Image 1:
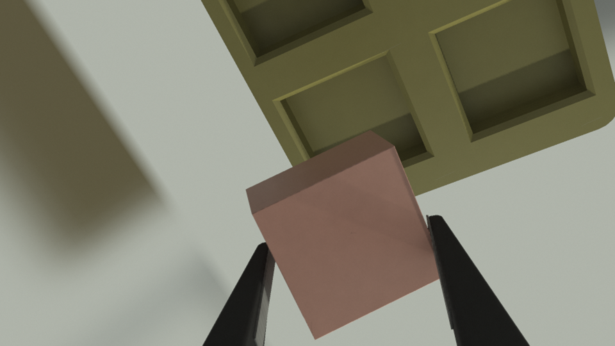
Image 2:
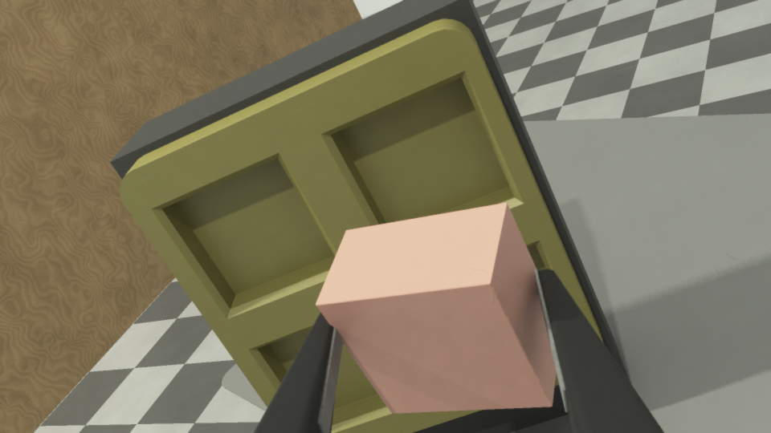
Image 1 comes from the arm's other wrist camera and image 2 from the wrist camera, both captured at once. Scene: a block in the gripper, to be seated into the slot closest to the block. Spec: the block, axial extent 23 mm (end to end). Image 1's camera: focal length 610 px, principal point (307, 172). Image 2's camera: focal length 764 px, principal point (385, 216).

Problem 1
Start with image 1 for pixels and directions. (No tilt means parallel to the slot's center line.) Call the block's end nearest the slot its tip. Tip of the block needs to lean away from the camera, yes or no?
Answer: No
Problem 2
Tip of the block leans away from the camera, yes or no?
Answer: Yes
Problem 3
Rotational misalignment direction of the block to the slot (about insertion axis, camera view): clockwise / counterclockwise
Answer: clockwise
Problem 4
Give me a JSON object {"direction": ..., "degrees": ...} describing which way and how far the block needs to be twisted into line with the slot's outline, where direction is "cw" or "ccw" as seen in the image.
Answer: {"direction": "ccw", "degrees": 3}
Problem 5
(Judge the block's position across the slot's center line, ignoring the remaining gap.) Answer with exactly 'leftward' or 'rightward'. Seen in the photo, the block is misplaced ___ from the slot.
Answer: leftward
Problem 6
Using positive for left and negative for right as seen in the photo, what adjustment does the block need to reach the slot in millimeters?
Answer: -6.9 mm
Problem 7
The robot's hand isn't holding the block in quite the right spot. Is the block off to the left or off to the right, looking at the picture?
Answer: It's off to the left.
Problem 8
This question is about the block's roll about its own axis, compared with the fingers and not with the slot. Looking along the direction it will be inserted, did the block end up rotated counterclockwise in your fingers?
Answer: Yes
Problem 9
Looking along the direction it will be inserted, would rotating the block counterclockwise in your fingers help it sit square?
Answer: No
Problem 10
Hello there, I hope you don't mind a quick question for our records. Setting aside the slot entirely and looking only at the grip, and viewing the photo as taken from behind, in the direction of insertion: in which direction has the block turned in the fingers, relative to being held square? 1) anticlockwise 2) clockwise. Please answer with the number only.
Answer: 1
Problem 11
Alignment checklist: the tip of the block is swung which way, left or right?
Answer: left
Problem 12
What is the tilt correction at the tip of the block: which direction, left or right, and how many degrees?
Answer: Right, 13°
